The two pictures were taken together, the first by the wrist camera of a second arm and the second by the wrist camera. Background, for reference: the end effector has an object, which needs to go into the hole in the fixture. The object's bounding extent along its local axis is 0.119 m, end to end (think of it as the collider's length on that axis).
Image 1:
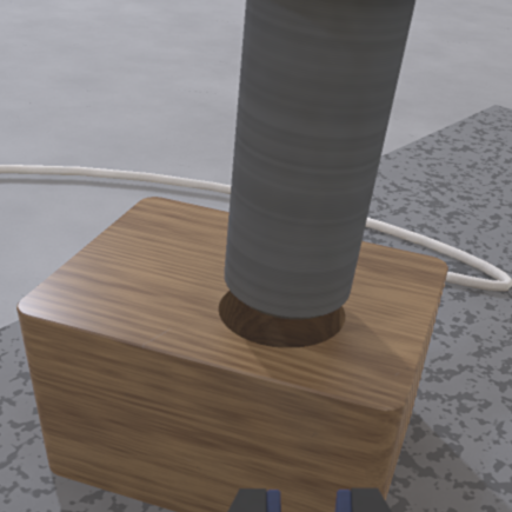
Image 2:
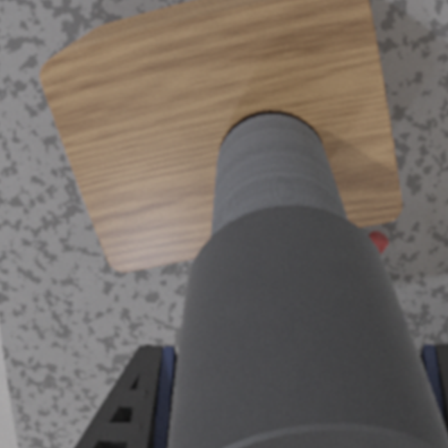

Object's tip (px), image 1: (286, 287)
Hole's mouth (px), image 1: (282, 310)
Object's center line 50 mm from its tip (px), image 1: (320, 64)
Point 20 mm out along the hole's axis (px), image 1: (288, 235)
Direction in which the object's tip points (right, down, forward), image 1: [-0.13, 0.72, 0.68]
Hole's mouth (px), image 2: (272, 161)
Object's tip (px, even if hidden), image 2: (271, 164)
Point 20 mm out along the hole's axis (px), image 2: (270, 189)
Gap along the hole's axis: 5.9 mm
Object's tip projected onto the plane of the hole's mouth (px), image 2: (271, 156)
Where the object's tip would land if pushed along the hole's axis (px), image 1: (284, 308)
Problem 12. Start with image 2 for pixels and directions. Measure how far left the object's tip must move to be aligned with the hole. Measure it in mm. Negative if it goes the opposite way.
-0.1
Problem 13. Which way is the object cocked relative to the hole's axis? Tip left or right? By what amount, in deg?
Left, 3.4 deg
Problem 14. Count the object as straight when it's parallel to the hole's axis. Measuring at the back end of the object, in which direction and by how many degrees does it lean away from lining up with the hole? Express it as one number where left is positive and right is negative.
-3.4°
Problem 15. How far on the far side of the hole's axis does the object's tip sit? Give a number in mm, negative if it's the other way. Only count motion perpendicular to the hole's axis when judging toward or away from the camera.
-1.4
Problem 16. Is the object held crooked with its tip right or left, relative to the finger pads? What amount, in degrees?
Left, 3.4 deg
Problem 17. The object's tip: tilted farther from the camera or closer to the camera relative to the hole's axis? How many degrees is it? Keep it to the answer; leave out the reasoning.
Farther, 0.3 deg
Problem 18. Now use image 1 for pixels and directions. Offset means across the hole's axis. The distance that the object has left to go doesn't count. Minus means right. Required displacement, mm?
0.6 mm
